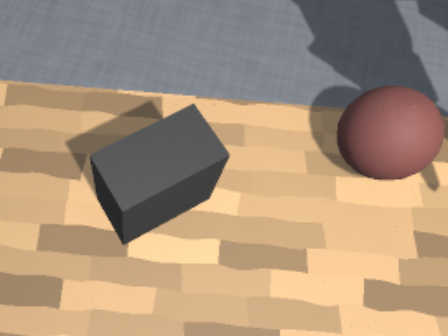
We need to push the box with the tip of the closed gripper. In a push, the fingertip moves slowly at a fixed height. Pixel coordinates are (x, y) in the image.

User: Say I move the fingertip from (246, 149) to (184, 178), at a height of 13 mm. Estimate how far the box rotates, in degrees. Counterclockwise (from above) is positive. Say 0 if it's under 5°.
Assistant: 0
